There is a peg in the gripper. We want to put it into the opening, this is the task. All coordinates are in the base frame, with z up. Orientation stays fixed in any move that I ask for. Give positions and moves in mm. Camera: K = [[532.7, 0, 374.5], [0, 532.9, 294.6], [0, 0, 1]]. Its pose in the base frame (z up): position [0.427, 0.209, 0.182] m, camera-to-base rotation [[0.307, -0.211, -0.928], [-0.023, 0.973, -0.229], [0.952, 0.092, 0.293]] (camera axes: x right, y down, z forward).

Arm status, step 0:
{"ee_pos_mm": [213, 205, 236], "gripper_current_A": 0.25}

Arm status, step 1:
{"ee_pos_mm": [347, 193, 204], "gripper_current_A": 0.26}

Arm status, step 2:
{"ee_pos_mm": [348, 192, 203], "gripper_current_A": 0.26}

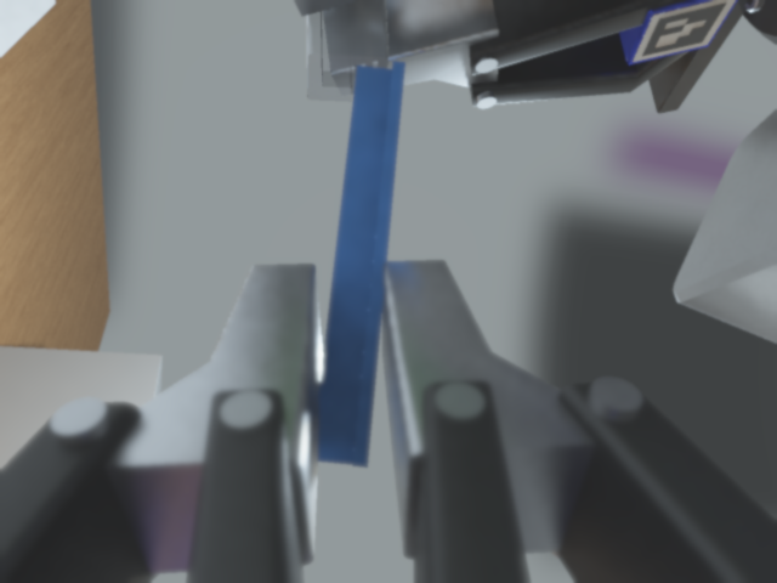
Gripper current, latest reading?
0.26 A
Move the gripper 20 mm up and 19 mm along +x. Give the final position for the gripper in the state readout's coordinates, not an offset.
[367, 192, 223]
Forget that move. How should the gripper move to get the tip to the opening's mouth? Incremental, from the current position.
[-11, -6, -3]
